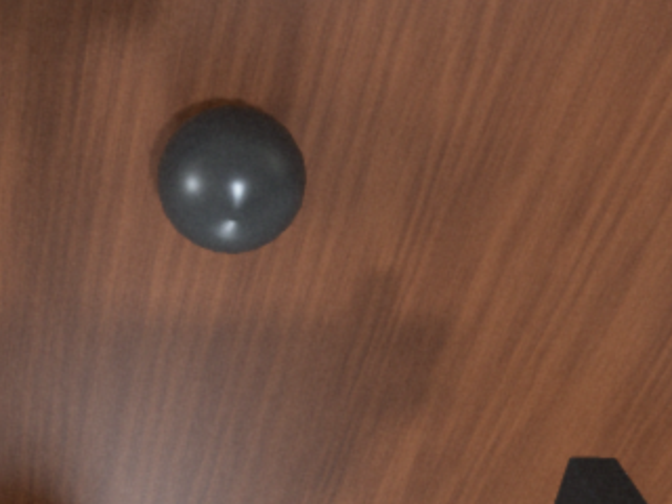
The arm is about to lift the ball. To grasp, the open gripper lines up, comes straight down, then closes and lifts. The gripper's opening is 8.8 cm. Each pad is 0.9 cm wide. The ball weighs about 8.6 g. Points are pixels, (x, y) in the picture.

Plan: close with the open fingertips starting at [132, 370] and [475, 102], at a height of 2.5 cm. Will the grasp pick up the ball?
No
